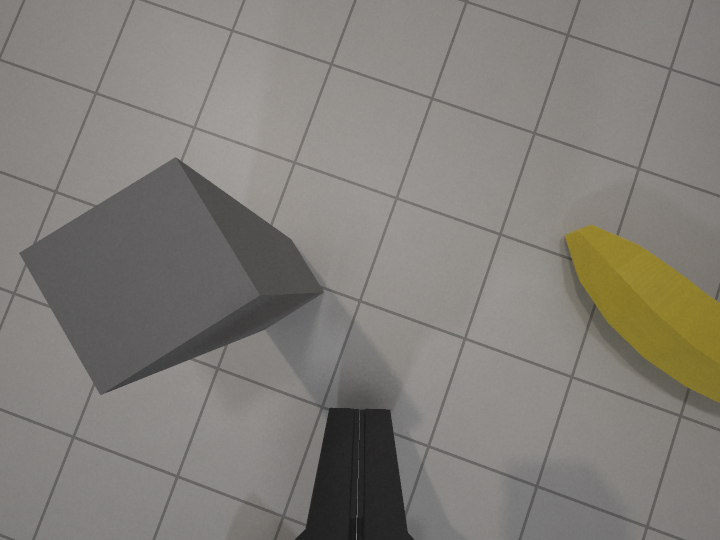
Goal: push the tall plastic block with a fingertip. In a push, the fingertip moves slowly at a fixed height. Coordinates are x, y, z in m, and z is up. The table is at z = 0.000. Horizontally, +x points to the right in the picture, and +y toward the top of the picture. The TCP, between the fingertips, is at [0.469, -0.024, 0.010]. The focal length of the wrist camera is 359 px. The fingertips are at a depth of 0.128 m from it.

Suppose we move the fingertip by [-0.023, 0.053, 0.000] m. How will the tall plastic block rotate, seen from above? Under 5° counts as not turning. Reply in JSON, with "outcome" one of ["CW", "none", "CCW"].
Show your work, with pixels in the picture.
The push goes from [359, 426] to [297, 276].
In the picture, it goes mostly up.
The center of mass is at [239, 281]. Projected to the push's height, it's at [271, 283].
The push's line passes right of the center of mass.
Pushing up, right of the center of mass, turns it counterclockwise.
Answer: {"outcome": "CCW"}
